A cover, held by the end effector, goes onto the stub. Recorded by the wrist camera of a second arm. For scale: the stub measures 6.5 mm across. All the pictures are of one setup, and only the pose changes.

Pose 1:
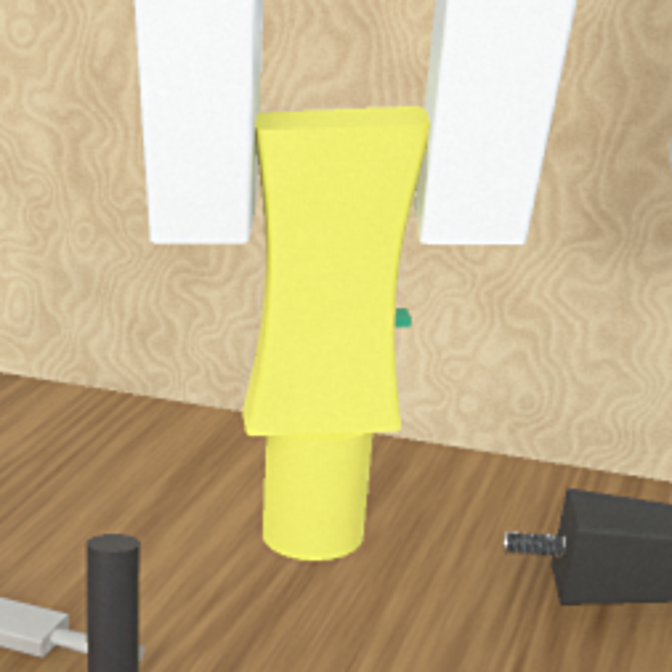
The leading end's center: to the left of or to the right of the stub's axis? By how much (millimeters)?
Right, 23.2 mm
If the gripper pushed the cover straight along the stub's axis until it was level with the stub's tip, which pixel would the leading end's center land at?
(310, 560)

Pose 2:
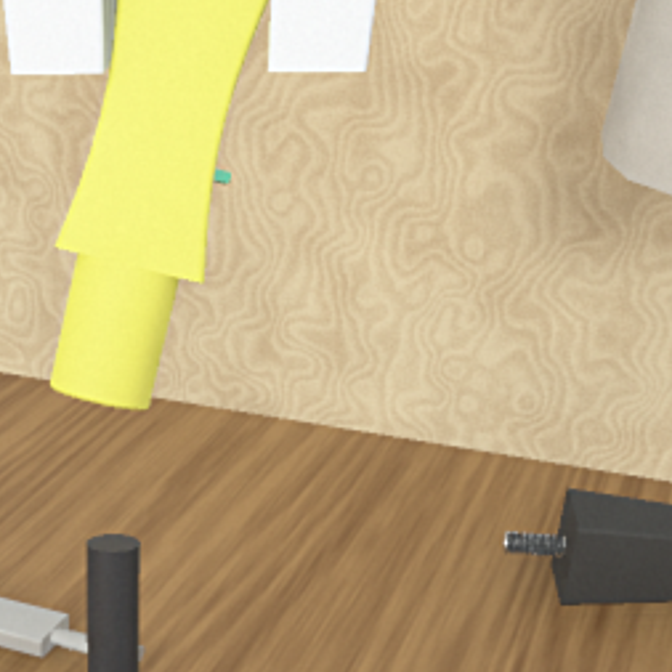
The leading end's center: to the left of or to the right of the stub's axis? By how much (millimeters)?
Left, 1.6 mm
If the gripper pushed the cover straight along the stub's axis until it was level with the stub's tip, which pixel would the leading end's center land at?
(99, 550)

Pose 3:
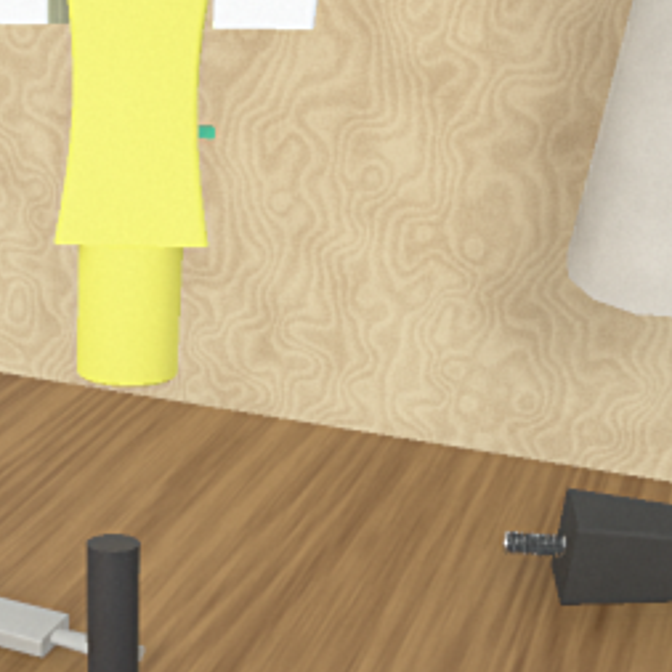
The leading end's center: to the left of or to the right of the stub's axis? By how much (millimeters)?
Right, 1.6 mm
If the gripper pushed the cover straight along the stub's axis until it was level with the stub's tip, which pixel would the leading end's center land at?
(126, 541)

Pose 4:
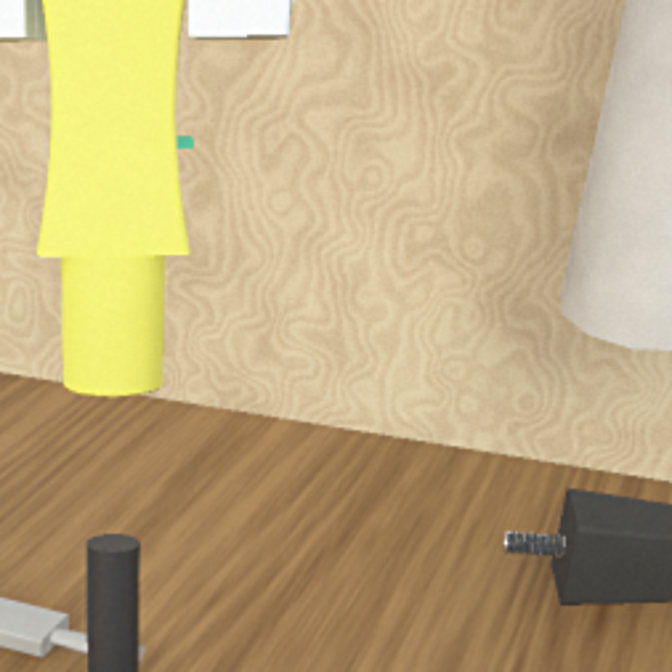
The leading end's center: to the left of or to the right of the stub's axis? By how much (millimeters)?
0.0 mm
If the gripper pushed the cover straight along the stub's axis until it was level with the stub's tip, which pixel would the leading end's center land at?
(113, 542)

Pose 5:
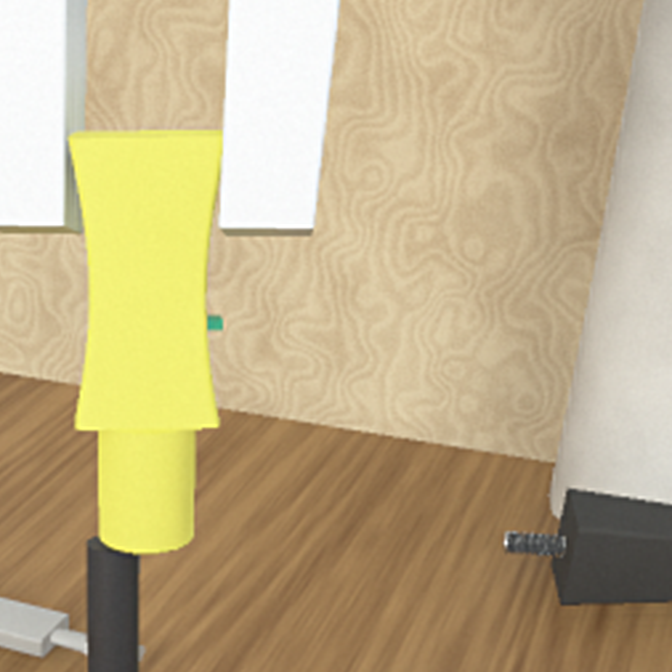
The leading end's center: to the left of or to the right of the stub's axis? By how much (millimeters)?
Right, 4.0 mm
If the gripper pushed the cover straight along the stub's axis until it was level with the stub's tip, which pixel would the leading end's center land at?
(146, 540)

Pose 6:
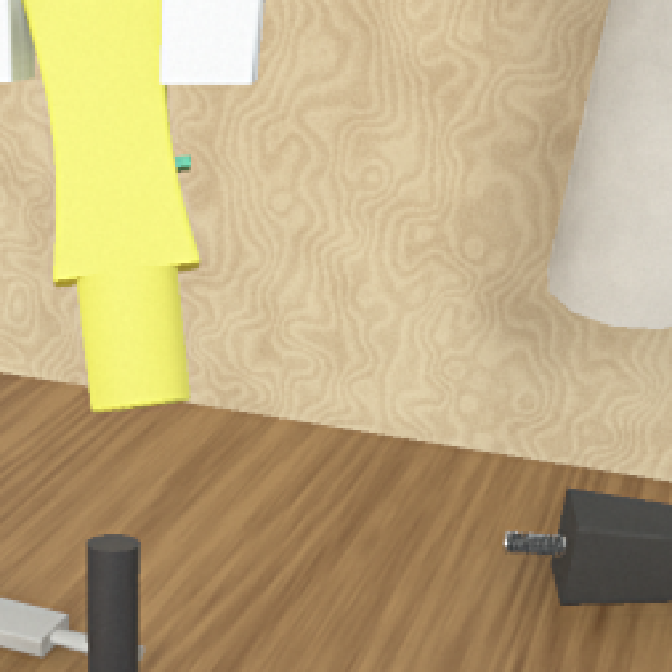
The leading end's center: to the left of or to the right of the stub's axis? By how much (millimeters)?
Right, 3.2 mm
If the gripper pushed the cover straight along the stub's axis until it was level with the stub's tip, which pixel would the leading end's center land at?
(139, 544)

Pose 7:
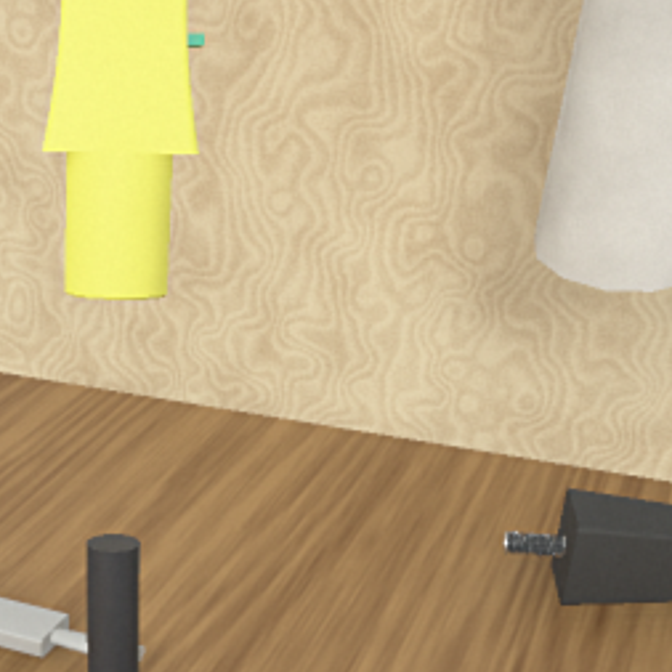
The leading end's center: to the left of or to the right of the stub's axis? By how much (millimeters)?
Right, 0.3 mm
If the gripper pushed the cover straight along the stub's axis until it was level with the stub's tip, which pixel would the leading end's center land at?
(115, 539)

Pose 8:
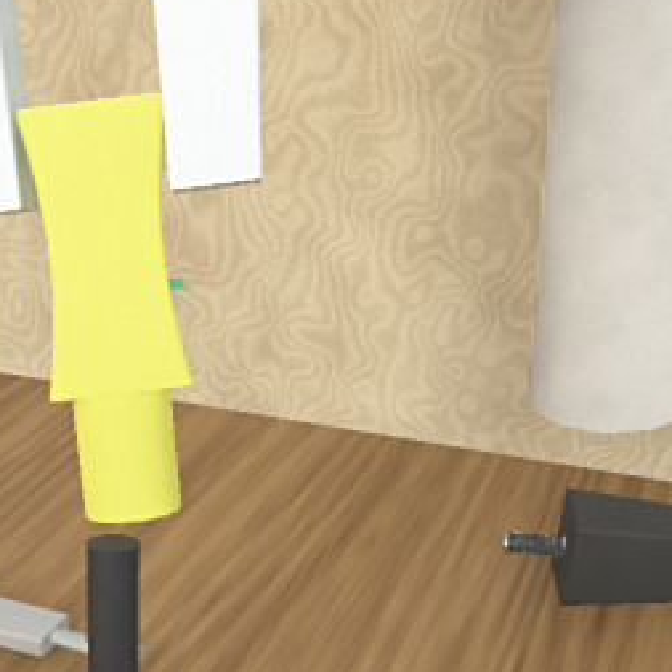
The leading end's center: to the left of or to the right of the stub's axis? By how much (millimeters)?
Right, 2.5 mm
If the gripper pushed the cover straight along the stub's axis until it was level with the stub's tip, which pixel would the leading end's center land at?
(133, 541)
